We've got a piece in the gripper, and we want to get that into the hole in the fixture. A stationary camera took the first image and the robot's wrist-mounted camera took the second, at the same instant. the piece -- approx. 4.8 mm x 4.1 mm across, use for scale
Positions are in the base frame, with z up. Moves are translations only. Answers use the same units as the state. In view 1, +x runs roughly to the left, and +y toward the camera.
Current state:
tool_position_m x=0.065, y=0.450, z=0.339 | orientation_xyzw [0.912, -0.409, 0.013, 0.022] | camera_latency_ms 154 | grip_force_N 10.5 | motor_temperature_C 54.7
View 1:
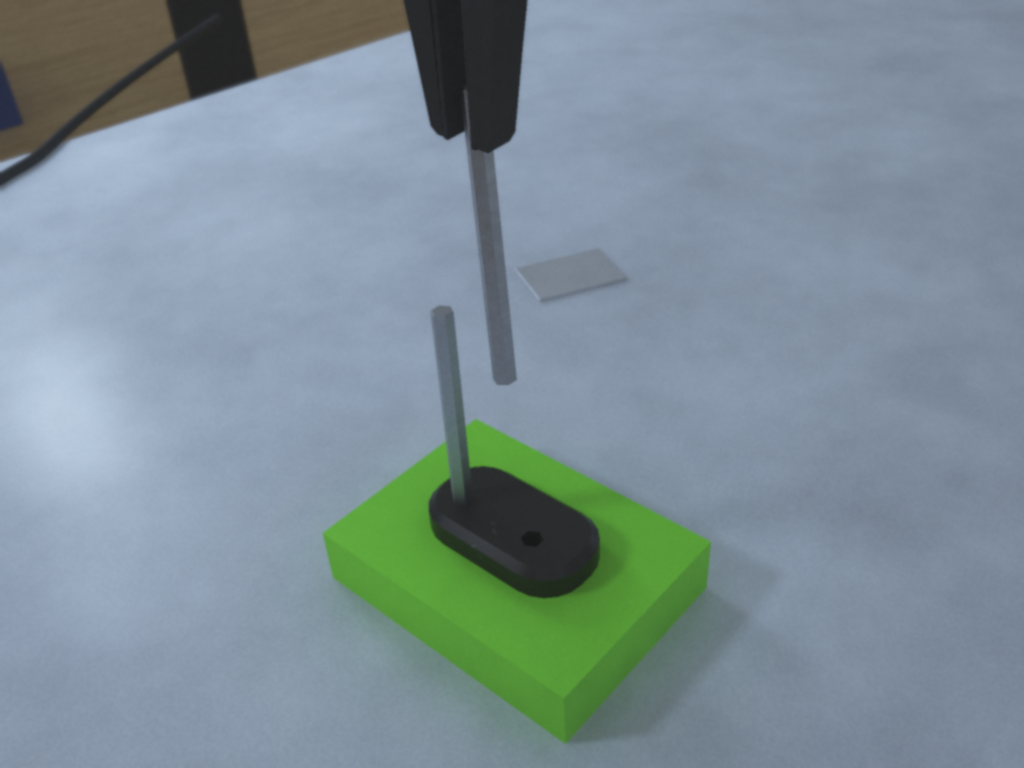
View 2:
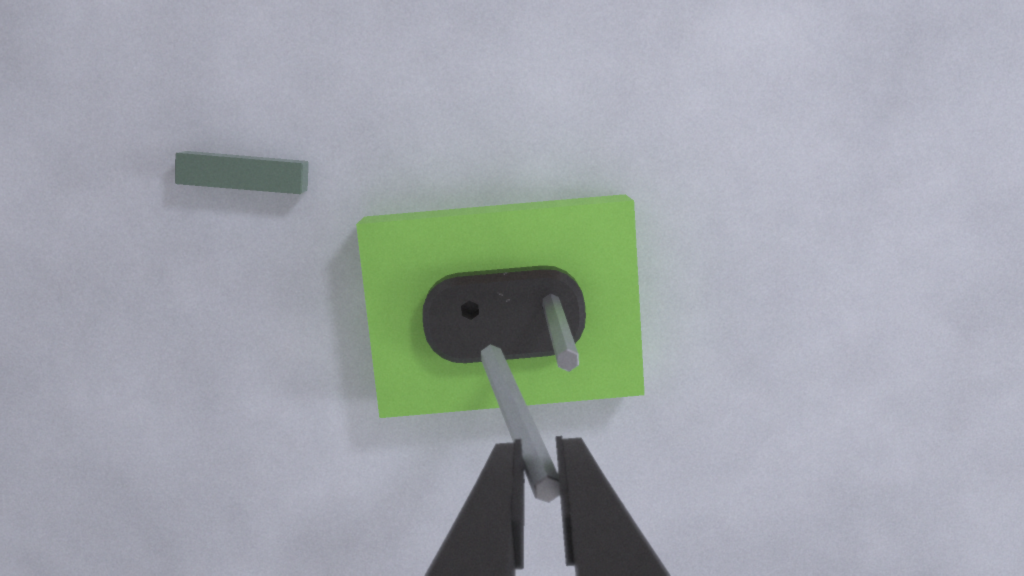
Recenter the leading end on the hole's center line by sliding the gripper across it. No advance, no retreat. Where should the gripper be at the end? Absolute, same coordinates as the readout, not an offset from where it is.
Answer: x=0.062, y=0.454, z=0.339
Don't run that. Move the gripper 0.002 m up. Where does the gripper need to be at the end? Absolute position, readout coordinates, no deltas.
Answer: x=0.065, y=0.450, z=0.341
